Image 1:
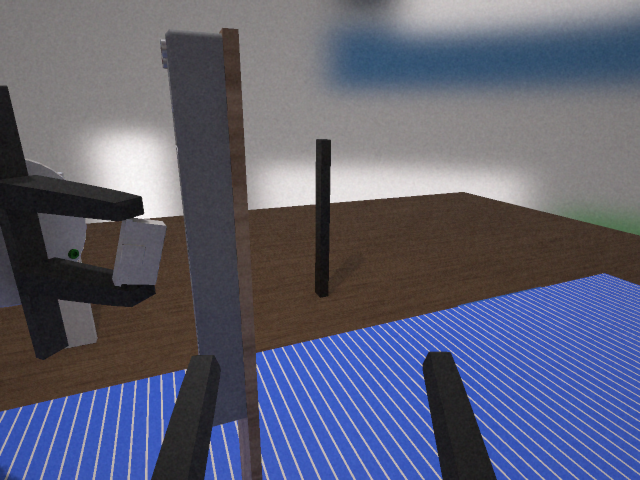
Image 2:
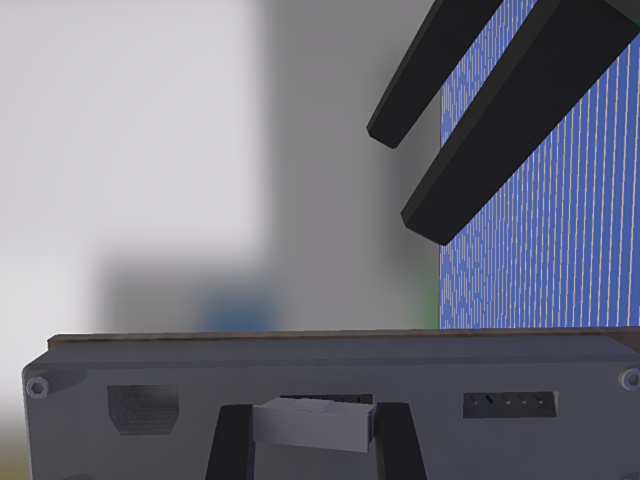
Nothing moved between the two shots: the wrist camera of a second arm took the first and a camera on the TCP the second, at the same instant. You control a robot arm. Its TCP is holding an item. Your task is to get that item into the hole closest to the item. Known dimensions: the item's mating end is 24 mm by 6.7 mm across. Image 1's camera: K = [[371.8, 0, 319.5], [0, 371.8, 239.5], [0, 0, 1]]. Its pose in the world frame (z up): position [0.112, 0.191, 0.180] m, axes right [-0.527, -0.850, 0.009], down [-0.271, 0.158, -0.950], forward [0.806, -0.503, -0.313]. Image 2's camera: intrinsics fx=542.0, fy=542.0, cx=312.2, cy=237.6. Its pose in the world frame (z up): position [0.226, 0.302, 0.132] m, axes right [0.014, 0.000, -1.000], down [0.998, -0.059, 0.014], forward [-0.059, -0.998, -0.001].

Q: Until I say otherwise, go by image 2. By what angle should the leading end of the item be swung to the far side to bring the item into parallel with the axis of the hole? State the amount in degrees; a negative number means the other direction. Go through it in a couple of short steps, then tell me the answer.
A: Leading end at (325, 415)
10 mm back along its center line: (313, 424)
If it were straight, that would be at (326, 436)
The difference has a component of 10.7 px to the near side
At about 4.36 px/mm, that's 10.7 / 4.36 = 2.5 mm
Its back end leans asin(2.5 / 10) = 14° that way, so its leading end points to the far side
Answer: -14
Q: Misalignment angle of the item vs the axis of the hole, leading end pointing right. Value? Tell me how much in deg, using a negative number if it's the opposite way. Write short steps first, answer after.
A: Leading end at (325, 415)
10 mm back along its center line: (313, 424)
If it were straight, that would be at (326, 436)
The difference has a component of 12.4 px left
At about 4.6 px/mm, that's 12.4 / 4.6 = 2.7 mm
Its back end leans asin(2.7 / 10) = 16° that way, so its leading end points right
Answer: 16
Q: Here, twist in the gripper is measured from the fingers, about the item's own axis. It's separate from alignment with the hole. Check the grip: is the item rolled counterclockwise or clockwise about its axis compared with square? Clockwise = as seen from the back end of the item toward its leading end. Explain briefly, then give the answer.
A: Across its leading end, its midline runs from (324, 430) to (325, 400)
Square in the fingers, that would run from (325, 430) to (324, 400)
So it's rolled about 2° clockwise
Answer: Clockwise
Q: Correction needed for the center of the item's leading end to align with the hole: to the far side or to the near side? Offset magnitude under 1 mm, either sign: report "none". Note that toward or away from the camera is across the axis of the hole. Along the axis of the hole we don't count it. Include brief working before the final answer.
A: Image 2: leading end at (325, 415), hole at (327, 407)
Image 1: leading end at (159, 253), hole at (188, 249)
Let g be the gap along the axis, d the offset away from image 2's camera, and s the offset to the right in image 2
s ≈ -0.6 mm
In image 2 it looks 1.7 mm out along the axis: 0.42 g + 0.91 d = 1.7
In image 1 it looks 10.6 mm out along the axis: 1.0 g + 0.01 d = 10.6
Solving: g = 10.6 mm, d = -3.0 mm
Answer: Far side
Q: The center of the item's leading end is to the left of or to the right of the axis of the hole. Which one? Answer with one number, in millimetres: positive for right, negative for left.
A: -0.6
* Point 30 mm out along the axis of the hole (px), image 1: (104, 258)
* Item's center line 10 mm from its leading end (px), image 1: (131, 250)
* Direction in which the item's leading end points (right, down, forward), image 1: [0.78, 0.10, 0.62]
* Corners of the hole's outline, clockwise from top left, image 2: (279, 395), (374, 394), (374, 419), (280, 421)
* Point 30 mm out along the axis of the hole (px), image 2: (331, 472)
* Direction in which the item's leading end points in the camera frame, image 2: [0.28, 0.11, 0.95]
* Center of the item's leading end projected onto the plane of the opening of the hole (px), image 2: (324, 396)
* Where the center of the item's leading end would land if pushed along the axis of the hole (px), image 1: (188, 249)
